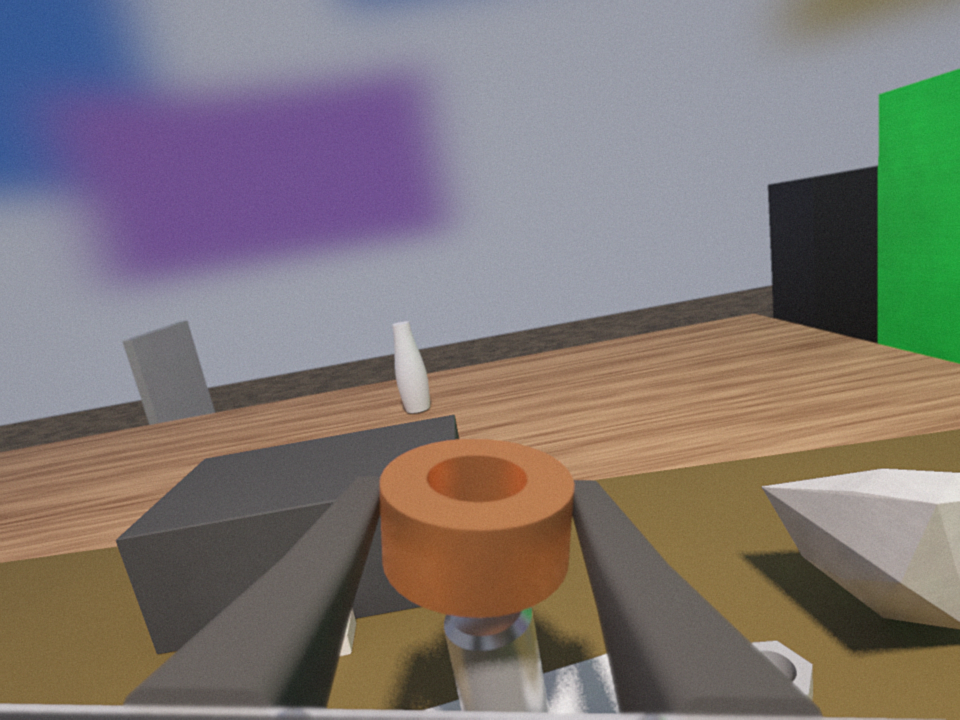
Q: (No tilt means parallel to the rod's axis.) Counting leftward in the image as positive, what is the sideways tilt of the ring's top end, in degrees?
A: -10°

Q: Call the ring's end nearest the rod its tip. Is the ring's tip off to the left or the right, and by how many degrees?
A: The left, 10°

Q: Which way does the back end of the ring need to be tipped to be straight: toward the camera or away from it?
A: The back end needs to be tipped away from the camera.
